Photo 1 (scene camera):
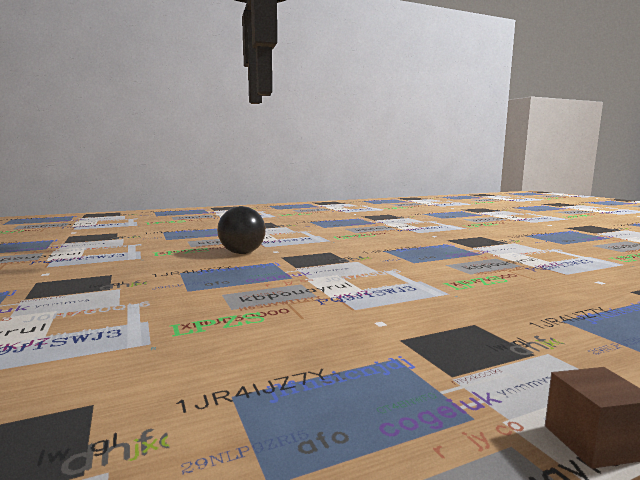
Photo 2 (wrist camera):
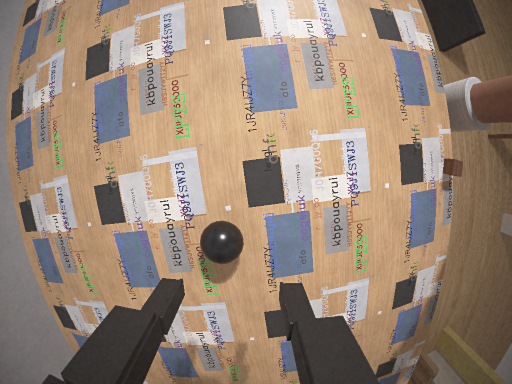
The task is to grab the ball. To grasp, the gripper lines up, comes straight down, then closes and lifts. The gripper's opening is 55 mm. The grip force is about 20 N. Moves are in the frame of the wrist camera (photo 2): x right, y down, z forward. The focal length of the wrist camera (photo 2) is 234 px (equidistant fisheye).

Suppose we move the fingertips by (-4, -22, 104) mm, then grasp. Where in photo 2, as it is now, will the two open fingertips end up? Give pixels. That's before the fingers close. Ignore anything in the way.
(210, 225) and (265, 226)

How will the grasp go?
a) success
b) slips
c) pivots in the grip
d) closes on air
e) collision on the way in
d
